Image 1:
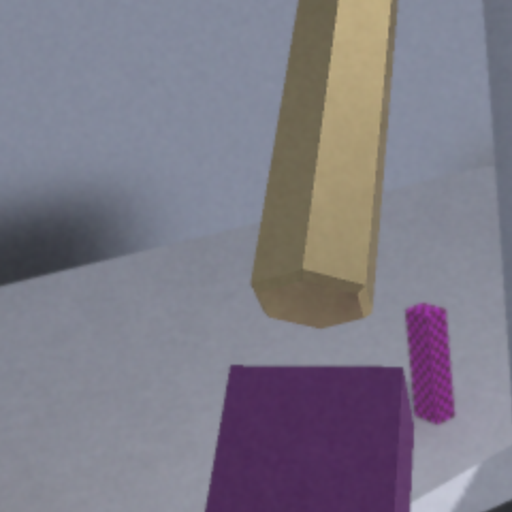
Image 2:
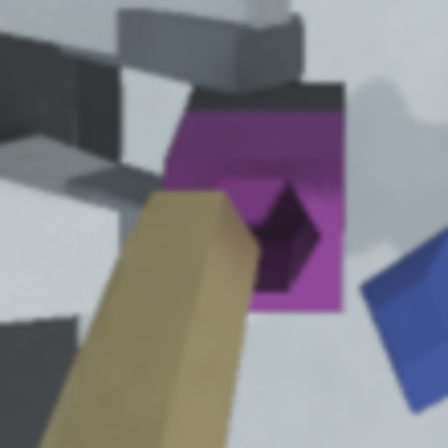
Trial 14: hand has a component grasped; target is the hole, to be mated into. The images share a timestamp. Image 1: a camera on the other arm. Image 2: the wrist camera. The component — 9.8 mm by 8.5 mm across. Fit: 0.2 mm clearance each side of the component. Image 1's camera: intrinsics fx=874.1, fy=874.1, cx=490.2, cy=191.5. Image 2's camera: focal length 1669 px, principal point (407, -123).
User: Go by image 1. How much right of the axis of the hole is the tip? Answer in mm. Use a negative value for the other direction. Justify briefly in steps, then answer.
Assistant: Tip at (312, 306), hole at (330, 398)
Gap along the axis ≈ 5.7 mm
Pushed straight in, it lands at (303, 378)
Its miss has a component of 28.9 px left
Scale that way ≈ 13.69 px/mm
Offset = 28.9 / 13.69 = 2.1 mm
Answer: -2.1
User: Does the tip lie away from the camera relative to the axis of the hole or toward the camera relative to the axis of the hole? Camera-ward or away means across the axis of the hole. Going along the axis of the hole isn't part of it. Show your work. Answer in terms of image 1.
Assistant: Image 1: tip at (312, 306), hole at (330, 398)
Image 2: tip at (190, 245), hole at (254, 236)
Let g be the gap along the axis, d the offset away from image 1's camera, and s the offset to the right in image 1
s ≈ -2.1 mm
In image 1 it looks 6.7 mm out along the axis: 0.94 g - 0.33 d - 0.01 s = 6.7
In image 2 it looks -4.4 mm across the axis (right is positive): 0.94 d + 0.35 s = -4.4
Solving: g = 5.7 mm, d = -3.9 mm
Answer: toward
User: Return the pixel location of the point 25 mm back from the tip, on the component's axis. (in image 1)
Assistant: (343, 56)
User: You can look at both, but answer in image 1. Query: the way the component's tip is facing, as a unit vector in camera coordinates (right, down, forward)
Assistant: [0.00, 0.84, -0.54]
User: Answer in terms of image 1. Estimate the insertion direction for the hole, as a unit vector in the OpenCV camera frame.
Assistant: [0.00, 0.84, -0.54]
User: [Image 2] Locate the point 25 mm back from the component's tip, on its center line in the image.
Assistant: (147, 398)
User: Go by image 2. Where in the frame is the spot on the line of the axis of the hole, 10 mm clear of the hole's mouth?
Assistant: (245, 285)
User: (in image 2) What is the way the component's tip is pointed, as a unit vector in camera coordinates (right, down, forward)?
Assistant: [-0.03, -0.12, 0.99]
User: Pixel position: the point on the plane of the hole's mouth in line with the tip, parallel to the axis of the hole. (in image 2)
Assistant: (197, 219)
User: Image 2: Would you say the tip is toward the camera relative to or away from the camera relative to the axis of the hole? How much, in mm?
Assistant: toward, 0.4 mm
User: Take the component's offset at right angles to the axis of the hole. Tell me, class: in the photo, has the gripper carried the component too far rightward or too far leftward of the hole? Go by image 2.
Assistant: It has carried it too far leftward.
